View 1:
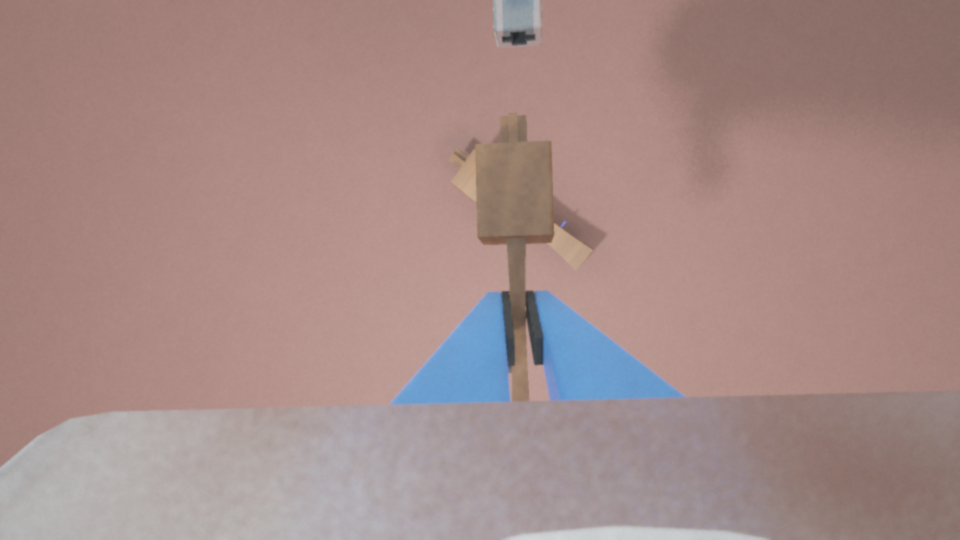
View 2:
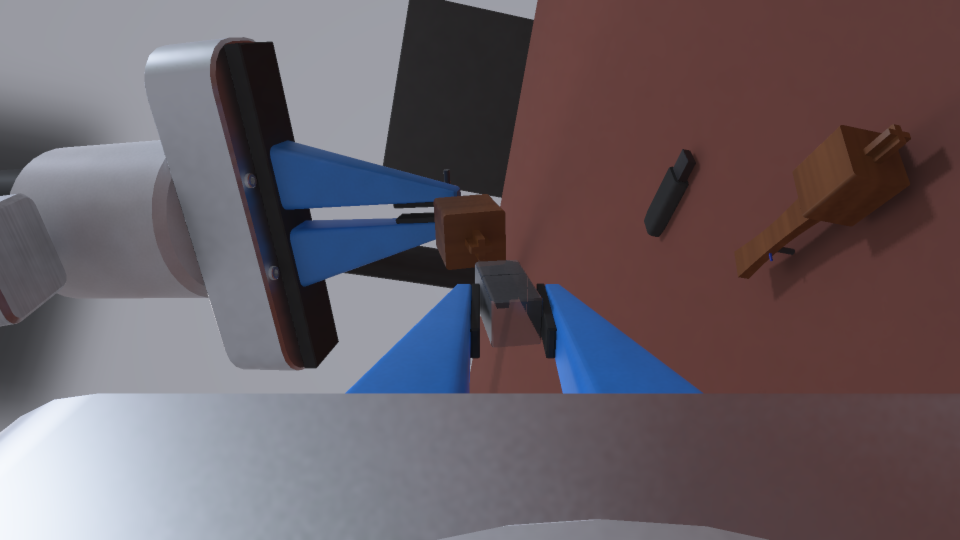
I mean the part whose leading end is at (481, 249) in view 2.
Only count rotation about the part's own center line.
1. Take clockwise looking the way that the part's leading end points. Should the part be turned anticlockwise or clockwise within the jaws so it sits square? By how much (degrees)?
clockwise, 4 degrees
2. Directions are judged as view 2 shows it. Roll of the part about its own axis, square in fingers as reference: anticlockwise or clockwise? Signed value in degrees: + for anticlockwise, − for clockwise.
-4
